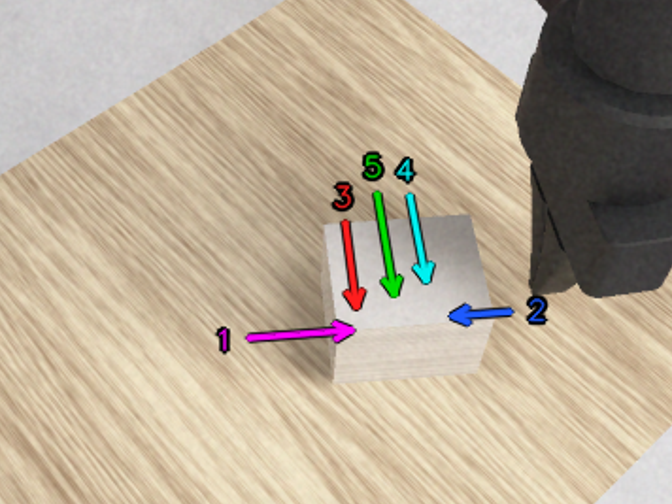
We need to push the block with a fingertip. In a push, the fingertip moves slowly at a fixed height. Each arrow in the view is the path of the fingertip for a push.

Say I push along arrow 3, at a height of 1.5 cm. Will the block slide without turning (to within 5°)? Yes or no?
No
